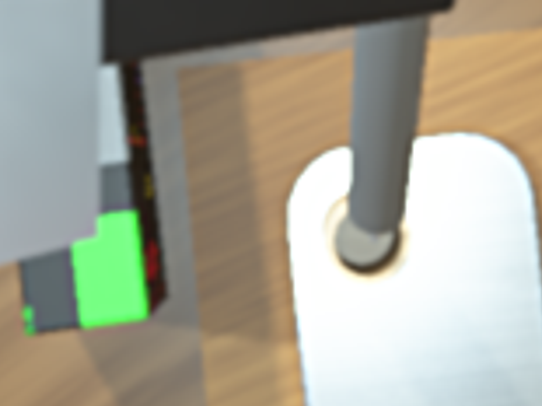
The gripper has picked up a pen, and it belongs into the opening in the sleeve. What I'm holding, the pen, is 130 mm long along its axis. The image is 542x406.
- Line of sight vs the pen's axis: 20.9 degrees
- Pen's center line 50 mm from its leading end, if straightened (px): [388, 252]
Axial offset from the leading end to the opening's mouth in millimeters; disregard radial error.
Can't tell exactly from nearly end-on: about 0 to 26 mm. A look from the side would settle it.
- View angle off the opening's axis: 2.6 degrees
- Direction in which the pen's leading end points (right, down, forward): [-0.06, 0.53, 0.85]
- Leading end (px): [374, 236]
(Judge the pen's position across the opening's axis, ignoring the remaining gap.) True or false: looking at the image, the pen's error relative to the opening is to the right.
True
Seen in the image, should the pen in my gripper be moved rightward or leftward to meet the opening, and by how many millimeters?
Leftward, 1 mm
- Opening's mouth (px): [368, 240]
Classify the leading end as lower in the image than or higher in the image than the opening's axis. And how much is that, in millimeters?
Higher, 1 mm
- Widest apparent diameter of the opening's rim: 74 px
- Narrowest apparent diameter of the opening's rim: 72 px
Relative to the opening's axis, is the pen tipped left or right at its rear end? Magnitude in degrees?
0.0 degrees
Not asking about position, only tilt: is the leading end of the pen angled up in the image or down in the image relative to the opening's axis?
Down
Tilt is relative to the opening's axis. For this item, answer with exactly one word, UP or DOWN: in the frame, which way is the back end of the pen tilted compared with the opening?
UP
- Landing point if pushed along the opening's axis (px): [374, 236]
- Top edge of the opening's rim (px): [368, 204]
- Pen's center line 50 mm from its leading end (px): [388, 79]
